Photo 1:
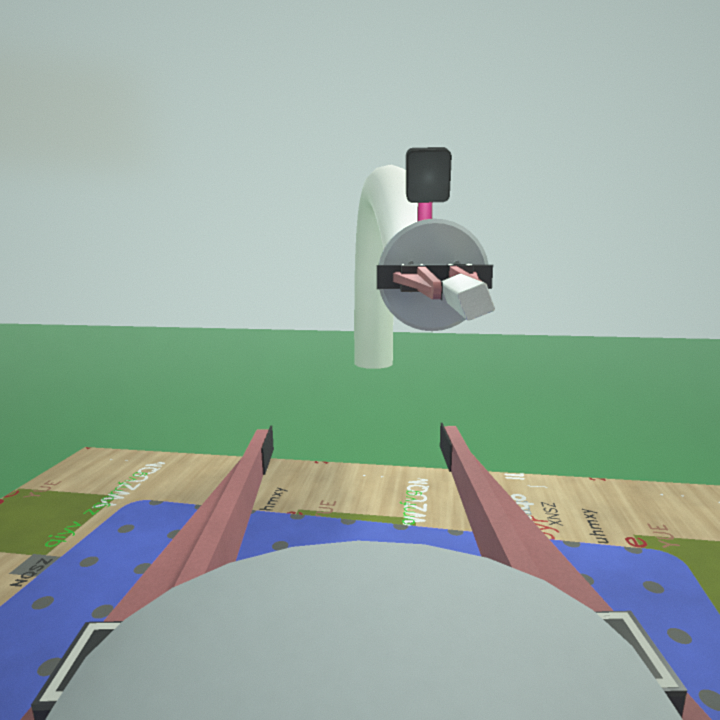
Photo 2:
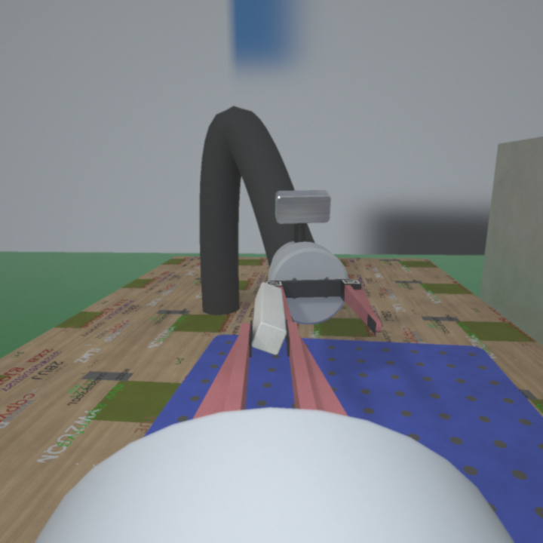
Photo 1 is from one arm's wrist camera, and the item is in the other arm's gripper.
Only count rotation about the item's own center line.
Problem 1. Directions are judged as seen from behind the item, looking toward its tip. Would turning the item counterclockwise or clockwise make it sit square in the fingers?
Counterclockwise
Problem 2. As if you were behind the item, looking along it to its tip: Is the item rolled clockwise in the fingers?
Yes
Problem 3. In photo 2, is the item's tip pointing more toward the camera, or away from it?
Away
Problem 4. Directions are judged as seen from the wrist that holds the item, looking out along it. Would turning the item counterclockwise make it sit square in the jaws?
Yes
